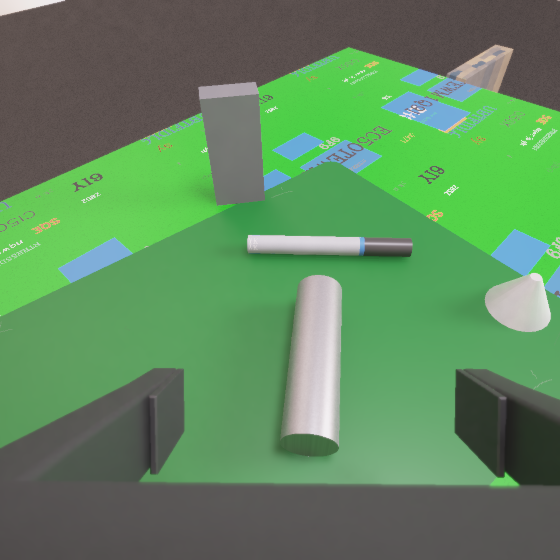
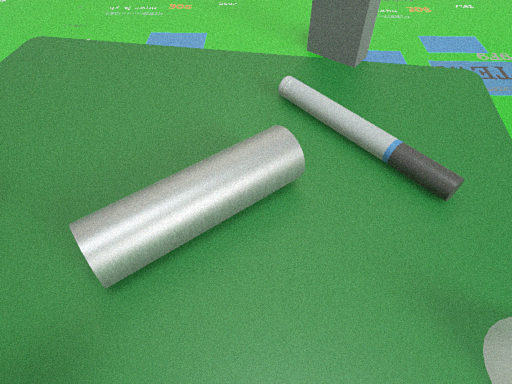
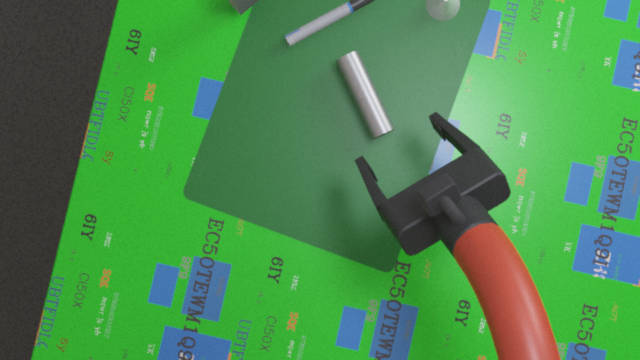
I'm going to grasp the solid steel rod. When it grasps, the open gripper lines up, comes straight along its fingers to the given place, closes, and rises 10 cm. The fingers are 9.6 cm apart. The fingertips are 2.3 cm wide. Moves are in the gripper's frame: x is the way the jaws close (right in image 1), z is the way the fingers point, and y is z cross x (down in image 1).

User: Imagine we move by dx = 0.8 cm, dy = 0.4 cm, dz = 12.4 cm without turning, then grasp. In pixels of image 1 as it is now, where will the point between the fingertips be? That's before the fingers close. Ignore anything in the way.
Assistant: [318, 343]

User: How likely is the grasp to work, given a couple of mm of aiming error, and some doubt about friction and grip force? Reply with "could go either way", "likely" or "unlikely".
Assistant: could go either way

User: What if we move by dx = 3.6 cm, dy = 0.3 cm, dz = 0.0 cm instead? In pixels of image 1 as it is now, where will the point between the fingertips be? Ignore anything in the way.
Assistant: [420, 410]

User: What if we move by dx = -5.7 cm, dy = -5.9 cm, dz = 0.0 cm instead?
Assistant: [158, 234]

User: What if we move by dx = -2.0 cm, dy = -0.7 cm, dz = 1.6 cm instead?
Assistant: [265, 368]

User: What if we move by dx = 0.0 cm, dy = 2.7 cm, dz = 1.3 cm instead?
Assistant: [316, 457]

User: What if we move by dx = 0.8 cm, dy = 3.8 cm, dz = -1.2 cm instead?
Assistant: [346, 525]

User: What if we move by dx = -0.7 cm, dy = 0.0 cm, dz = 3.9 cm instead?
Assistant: [298, 371]

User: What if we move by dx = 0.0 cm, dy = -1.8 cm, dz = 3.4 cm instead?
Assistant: [313, 334]

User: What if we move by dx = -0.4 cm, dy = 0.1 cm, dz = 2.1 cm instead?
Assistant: [306, 384]
